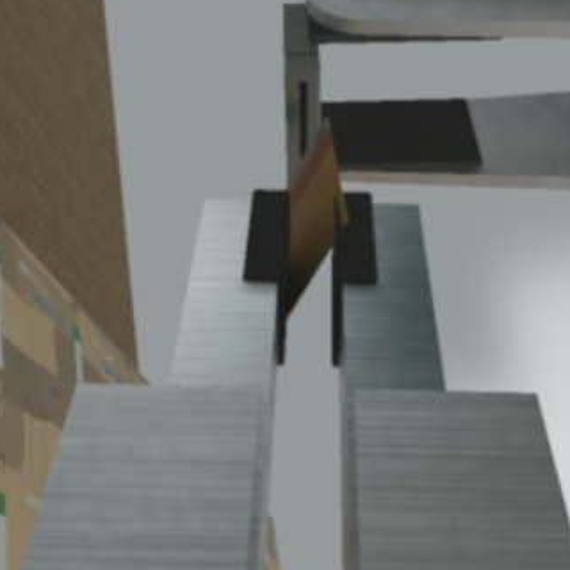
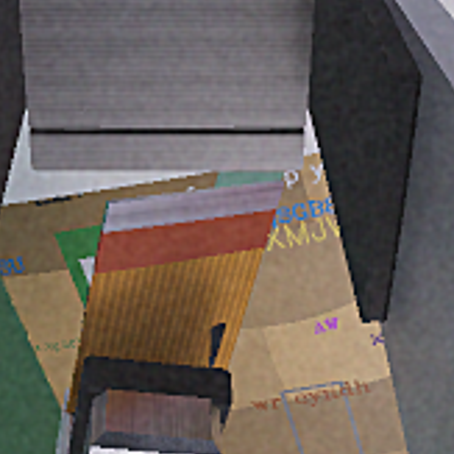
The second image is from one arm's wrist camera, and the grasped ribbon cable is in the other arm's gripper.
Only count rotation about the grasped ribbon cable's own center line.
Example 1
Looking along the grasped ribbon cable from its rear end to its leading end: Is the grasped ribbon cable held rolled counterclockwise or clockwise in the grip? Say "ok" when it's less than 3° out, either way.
Clockwise
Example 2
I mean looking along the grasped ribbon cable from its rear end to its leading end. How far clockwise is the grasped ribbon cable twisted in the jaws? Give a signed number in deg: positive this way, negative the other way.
+25.5
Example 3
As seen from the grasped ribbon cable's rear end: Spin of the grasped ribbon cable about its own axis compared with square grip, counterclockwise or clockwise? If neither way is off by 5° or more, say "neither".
Clockwise
